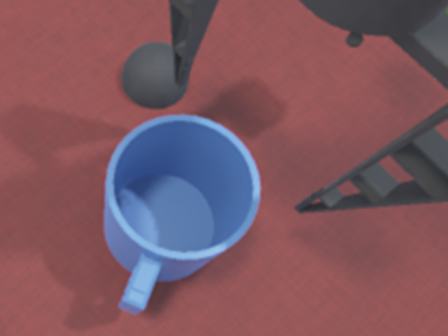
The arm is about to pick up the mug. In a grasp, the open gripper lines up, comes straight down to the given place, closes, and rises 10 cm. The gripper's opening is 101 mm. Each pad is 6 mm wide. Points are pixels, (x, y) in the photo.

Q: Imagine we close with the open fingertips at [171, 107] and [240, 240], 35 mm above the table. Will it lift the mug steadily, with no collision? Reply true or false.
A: false
